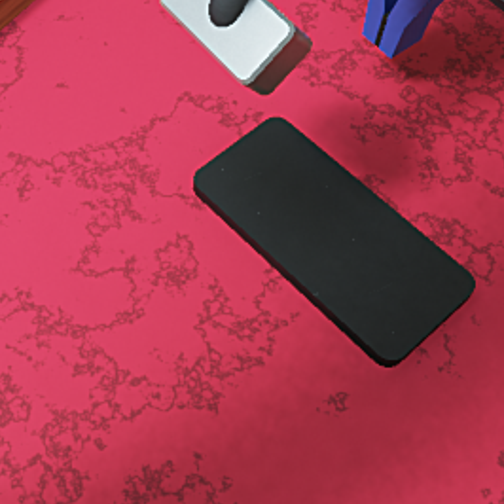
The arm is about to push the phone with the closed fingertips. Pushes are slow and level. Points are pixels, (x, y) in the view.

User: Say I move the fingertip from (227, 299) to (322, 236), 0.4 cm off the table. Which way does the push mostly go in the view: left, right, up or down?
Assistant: right

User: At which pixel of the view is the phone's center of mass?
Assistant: (327, 232)

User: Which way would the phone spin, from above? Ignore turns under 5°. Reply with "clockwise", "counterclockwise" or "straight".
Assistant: straight
